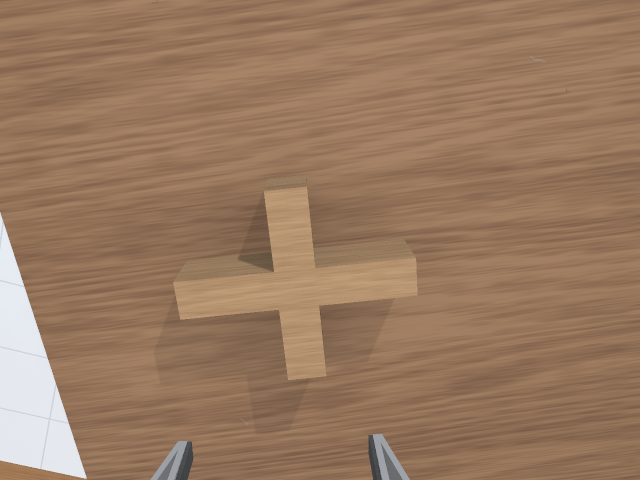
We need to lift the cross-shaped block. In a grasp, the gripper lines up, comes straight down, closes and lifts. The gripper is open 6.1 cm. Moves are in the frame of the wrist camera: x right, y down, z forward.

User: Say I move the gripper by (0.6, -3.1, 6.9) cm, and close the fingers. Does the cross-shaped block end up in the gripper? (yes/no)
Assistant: yes

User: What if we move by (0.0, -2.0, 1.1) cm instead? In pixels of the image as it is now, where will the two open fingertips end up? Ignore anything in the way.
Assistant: (201, 382) and (366, 376)

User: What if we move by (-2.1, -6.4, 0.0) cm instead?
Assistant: (133, 265) and (309, 261)

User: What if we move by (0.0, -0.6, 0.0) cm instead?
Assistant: (192, 432) and (368, 426)

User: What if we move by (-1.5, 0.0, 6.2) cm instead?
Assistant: (193, 395) and (323, 390)

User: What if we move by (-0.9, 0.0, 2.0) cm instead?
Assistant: (181, 428) and (340, 423)

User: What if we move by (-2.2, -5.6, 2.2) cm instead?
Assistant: (149, 283) and (306, 278)

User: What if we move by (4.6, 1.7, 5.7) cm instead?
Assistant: (324, 435) and (456, 431)

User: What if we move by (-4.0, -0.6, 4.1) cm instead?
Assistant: (122, 395) and (265, 390)
